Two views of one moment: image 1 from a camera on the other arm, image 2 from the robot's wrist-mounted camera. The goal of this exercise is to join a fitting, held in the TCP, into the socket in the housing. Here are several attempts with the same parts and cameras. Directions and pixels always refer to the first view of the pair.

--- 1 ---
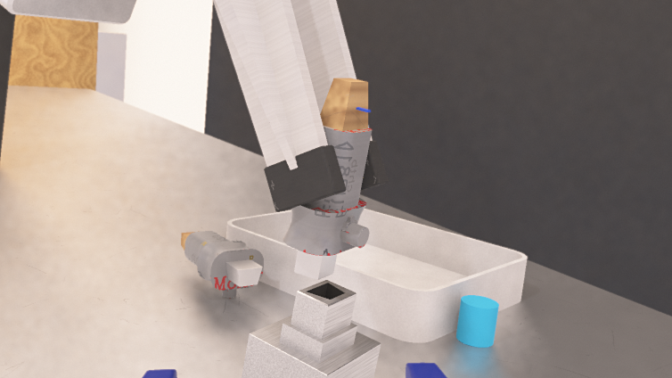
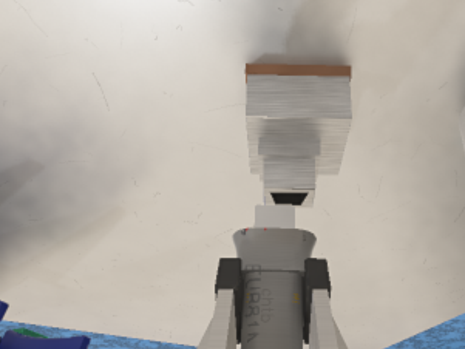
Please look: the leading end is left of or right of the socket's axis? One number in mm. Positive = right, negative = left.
-5.4
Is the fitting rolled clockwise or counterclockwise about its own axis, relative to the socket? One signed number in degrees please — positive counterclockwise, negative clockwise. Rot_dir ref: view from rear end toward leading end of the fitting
0
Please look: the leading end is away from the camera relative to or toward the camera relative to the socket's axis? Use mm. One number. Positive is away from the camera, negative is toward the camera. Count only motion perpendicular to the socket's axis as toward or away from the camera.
-2.8
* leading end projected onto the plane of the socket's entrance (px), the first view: (311, 291)
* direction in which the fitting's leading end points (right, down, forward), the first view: [-0.16, 0.96, 0.24]

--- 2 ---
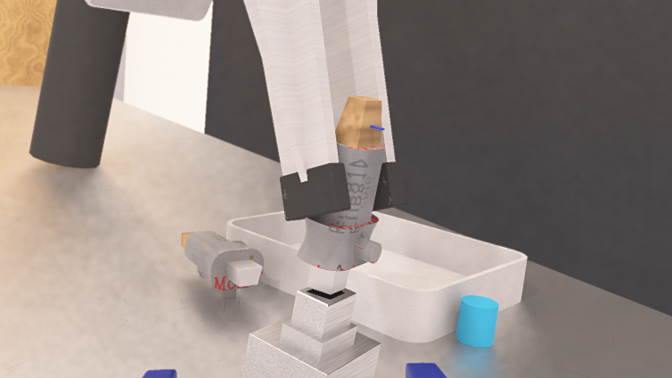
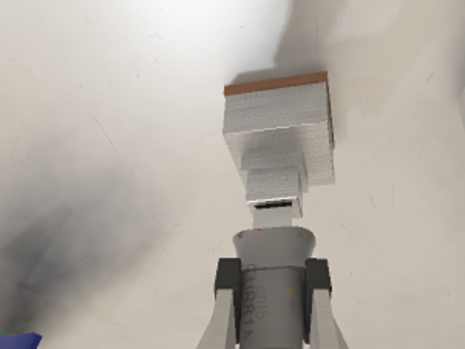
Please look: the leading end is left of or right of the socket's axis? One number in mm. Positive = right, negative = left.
-0.1
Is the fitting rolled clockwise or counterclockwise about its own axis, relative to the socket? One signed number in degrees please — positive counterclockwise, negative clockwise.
0
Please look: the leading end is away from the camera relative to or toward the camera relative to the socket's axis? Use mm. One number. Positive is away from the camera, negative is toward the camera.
0.0
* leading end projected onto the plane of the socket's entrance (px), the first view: (327, 291)
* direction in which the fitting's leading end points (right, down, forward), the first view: [-0.17, 0.96, 0.23]

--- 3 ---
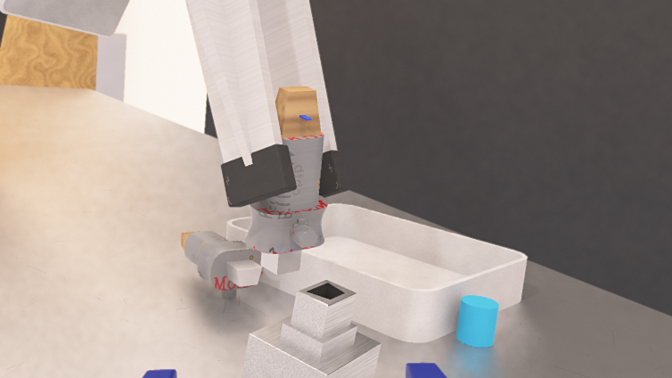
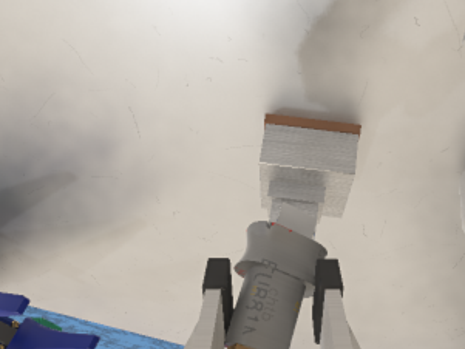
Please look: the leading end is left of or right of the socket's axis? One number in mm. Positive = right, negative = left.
-17.6
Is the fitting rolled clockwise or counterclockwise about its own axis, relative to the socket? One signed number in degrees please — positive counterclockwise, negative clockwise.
-23
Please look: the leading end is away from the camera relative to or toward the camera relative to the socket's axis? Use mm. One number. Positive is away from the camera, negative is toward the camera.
11.7
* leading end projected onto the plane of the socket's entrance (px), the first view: (282, 270)
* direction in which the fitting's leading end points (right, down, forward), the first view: [-0.08, 0.94, 0.33]

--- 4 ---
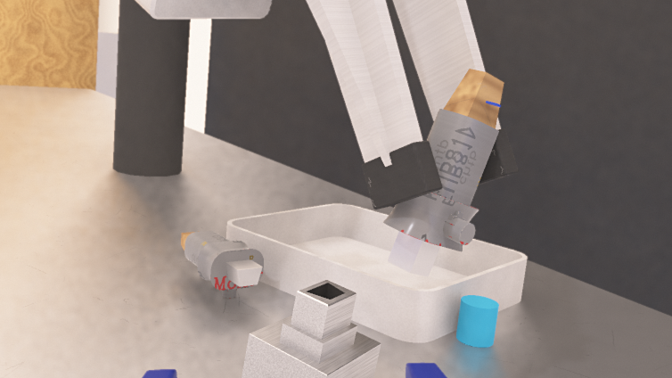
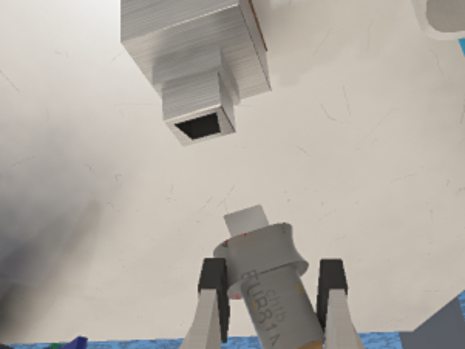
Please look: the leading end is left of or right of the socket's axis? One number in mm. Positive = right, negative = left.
25.8
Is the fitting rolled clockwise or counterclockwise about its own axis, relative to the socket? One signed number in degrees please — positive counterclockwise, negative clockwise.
-17
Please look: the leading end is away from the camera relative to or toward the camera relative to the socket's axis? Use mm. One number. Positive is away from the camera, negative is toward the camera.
-9.8
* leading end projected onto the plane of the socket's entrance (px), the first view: (398, 320)
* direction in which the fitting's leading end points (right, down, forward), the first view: [-0.35, 0.93, 0.06]
